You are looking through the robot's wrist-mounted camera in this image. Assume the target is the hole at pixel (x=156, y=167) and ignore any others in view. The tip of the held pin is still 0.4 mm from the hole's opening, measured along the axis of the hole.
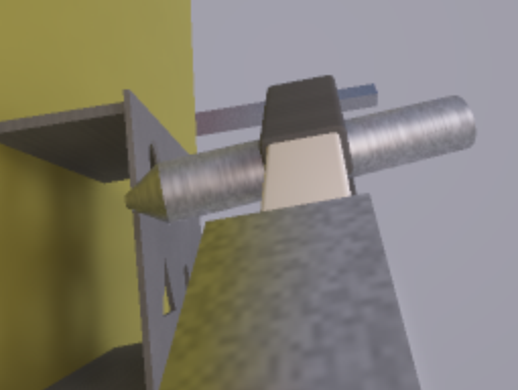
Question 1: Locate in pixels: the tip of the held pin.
[126, 201]

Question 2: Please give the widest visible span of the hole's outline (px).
49 px

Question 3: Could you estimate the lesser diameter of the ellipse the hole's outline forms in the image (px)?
10 px

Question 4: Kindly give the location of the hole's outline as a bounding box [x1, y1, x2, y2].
[150, 143, 161, 191]

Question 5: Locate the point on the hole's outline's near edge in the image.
[151, 167]

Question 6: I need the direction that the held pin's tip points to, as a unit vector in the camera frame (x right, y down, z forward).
[-0.96, 0.19, -0.22]

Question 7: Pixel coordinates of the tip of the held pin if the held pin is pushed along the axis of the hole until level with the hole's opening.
[124, 202]

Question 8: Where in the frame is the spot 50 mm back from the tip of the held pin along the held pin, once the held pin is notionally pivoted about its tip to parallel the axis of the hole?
[354, 161]

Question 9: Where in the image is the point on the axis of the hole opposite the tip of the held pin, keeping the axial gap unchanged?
[157, 167]

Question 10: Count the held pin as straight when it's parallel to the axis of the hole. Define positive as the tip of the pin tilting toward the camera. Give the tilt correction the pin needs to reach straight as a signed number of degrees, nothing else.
-8

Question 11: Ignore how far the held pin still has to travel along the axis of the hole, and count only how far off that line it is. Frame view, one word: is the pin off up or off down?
down

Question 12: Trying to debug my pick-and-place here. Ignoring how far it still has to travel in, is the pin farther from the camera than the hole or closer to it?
Closer

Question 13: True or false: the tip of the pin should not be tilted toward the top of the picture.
False

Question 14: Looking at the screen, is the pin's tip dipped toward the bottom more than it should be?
Yes

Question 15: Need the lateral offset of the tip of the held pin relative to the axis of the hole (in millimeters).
39.2 mm

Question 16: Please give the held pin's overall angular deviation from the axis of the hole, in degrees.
8 degrees
